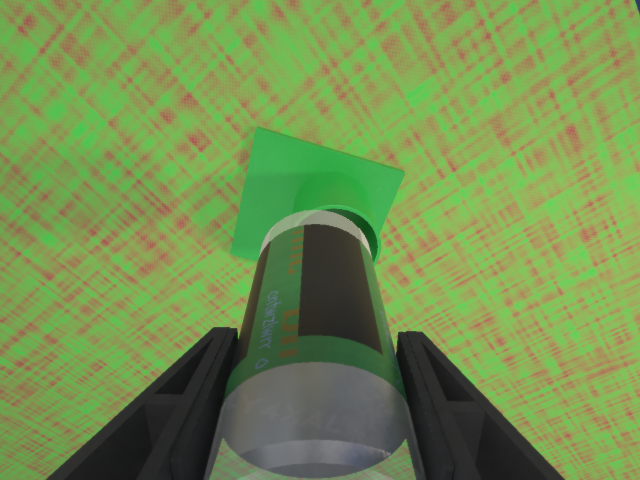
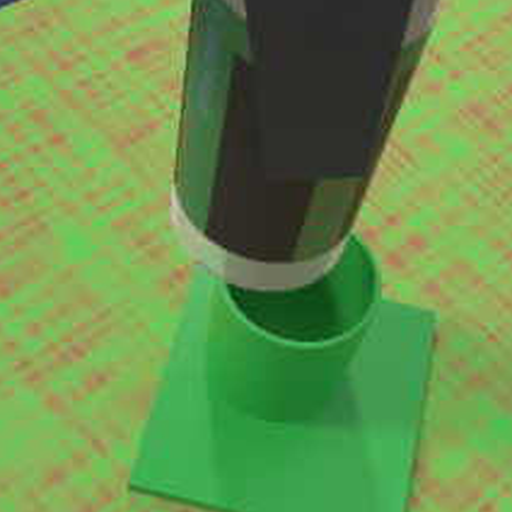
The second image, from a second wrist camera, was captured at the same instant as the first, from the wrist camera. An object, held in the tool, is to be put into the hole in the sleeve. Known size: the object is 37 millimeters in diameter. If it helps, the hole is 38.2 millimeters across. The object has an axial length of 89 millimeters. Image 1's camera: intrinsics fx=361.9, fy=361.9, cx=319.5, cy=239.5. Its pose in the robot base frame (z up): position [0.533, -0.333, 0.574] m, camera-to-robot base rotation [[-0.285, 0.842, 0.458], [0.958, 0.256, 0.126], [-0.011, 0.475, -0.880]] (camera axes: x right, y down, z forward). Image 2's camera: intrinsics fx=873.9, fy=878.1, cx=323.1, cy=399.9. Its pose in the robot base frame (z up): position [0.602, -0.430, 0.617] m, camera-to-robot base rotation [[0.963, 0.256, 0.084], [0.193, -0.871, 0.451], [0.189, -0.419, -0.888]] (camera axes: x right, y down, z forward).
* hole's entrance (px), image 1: [333, 248]
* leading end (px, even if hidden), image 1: [315, 256]
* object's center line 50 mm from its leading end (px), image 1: [315, 378]
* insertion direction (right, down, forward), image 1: [0.01, -0.48, 0.88]
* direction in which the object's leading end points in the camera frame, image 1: [-0.01, -0.50, 0.86]
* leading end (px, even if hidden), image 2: [259, 221]
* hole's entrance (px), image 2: [301, 274]
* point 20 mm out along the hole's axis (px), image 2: [315, 225]
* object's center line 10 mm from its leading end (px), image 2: [267, 190]
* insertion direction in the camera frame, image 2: [-0.19, 0.42, 0.89]
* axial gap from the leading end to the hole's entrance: 30.5 mm
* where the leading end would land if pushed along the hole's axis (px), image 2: [243, 298]
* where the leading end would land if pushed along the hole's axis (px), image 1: [317, 218]

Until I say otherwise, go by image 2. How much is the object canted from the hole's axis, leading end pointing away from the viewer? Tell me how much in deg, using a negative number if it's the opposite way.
-2

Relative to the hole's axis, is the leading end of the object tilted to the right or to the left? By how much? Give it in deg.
left, 1 degree

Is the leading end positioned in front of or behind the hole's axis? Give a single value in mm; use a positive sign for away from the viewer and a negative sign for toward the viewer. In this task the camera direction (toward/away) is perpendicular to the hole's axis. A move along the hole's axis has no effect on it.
-11.0

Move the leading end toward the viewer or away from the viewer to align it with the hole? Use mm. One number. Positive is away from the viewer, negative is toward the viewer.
+11.0

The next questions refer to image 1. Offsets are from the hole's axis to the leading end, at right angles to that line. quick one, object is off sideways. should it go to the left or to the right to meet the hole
to the right

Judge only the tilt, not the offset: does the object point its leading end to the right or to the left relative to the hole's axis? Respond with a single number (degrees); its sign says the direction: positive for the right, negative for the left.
-1
